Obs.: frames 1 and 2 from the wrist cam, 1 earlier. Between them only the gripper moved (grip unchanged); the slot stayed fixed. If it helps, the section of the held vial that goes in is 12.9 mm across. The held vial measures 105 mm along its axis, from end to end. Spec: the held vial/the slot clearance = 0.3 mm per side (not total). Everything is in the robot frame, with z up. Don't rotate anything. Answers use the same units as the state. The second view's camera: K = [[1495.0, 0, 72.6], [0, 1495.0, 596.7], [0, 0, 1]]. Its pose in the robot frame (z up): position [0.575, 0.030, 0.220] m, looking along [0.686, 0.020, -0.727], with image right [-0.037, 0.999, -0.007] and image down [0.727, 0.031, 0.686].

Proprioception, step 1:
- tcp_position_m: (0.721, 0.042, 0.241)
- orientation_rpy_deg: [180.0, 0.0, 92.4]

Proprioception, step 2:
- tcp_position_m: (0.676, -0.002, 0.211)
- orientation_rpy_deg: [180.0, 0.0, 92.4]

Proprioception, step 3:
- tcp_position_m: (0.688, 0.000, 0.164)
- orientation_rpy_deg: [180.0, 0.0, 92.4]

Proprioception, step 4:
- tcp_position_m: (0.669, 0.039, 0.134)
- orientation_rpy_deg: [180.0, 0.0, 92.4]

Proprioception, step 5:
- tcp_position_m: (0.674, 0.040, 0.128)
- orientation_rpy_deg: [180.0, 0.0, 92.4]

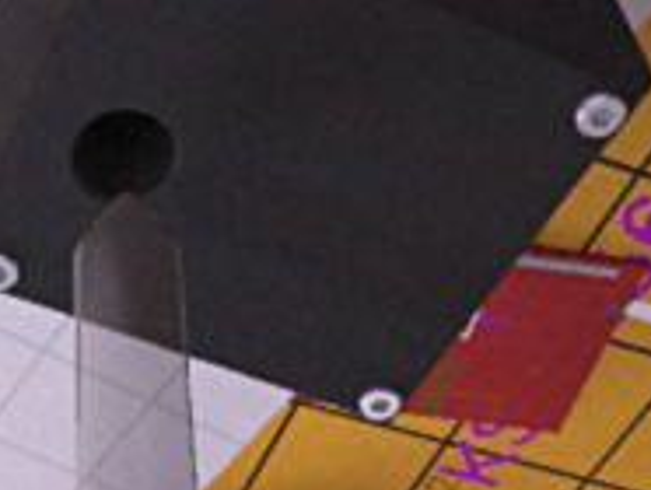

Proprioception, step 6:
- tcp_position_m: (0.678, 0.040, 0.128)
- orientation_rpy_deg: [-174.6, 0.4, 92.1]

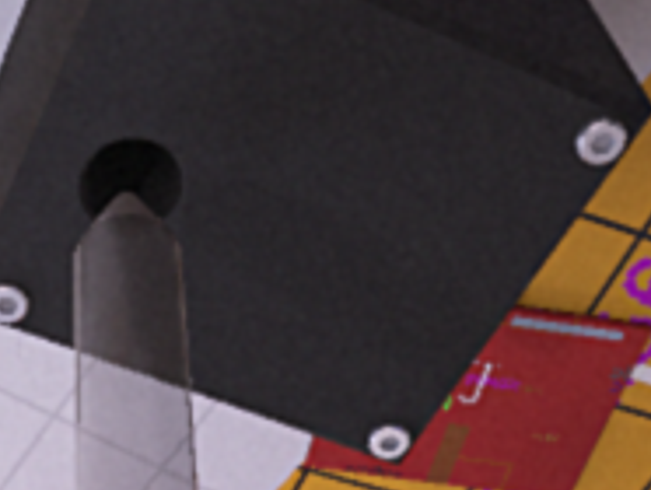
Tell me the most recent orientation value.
[-174.6, 0.4, 92.1]
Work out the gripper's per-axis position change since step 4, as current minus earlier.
(0.009, 0.001, -0.006)
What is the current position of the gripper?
(0.678, 0.040, 0.128)
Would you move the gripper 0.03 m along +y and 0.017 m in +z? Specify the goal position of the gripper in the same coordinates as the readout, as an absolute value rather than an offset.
(0.678, 0.070, 0.145)
